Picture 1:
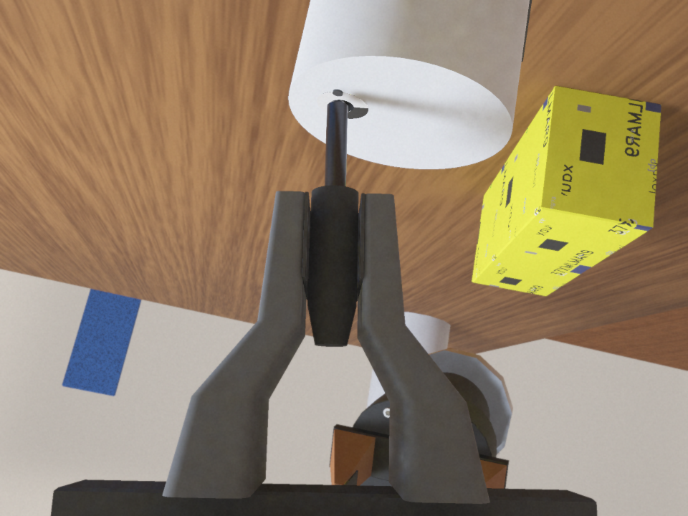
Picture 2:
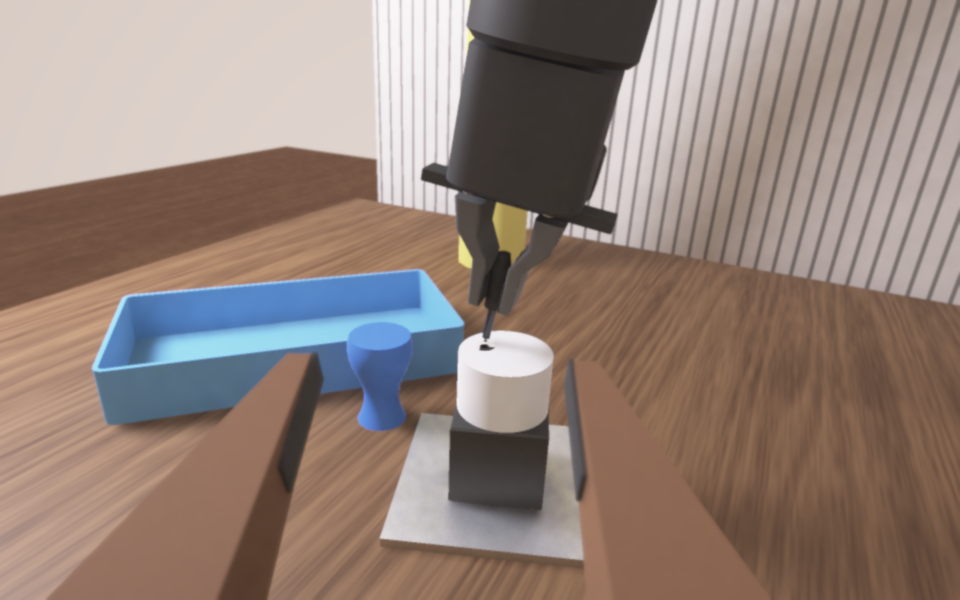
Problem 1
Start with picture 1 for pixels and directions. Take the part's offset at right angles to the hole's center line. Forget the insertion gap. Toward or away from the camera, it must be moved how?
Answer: Away from the camera
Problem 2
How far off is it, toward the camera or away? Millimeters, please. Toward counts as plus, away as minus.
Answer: +4.3 mm
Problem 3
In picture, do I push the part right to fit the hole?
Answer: Yes
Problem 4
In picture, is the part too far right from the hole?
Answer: No
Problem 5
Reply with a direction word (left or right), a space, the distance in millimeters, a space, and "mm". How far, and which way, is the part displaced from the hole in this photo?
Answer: left 1.1 mm
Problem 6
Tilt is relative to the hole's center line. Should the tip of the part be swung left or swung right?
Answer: It should be swung right.
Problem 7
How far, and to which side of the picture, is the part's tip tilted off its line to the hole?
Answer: 10° to the left
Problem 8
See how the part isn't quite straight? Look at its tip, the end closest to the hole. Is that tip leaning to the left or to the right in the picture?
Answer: Left
